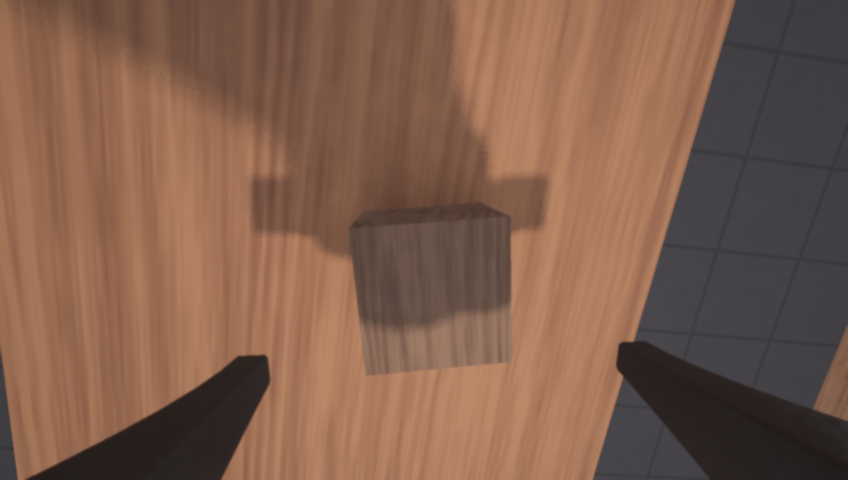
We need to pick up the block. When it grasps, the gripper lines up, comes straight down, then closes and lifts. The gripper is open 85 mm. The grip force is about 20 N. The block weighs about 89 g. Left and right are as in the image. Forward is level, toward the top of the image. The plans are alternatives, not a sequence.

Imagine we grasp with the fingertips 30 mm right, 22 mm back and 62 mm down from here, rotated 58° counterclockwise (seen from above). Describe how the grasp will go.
It slips out as the fingers close.

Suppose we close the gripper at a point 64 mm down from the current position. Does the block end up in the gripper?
Yes
